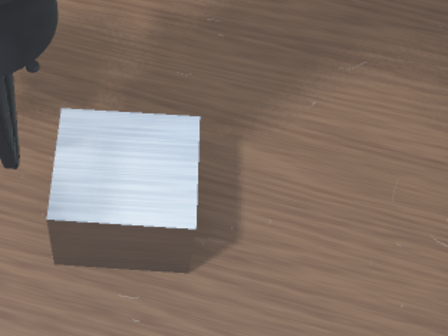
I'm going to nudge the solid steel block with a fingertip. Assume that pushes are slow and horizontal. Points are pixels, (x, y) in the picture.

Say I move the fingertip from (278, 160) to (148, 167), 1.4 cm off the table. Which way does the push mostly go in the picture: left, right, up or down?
left

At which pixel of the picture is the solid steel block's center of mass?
(125, 191)

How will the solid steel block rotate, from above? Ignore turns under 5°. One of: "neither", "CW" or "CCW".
CCW
